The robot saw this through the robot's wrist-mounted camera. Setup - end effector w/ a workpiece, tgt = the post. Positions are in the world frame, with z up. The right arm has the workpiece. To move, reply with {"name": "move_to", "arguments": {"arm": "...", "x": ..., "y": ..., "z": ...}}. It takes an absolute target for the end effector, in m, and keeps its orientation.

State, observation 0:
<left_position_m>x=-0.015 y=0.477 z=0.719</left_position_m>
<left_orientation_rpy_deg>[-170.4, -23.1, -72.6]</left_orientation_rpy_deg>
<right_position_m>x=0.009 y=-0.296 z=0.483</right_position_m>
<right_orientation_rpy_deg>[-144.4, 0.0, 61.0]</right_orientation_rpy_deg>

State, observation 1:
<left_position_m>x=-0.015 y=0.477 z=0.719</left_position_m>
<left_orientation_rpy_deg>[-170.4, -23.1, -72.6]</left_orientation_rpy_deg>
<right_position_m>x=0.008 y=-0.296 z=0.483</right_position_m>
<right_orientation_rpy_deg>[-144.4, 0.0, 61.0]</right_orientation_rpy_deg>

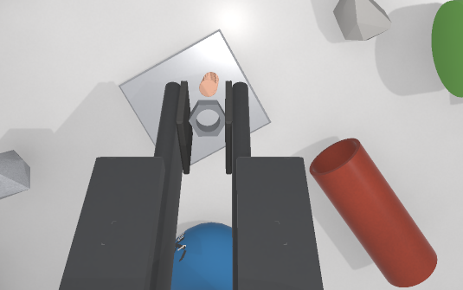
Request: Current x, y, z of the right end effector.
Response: x=0.008 y=-0.296 z=0.483
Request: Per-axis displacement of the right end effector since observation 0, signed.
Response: x=-0.001 y=0.000 z=0.000
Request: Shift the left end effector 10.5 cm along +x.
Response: {"name": "move_to", "arguments": {"arm": "left", "x": 0.090, "y": 0.477, "z": 0.719}}
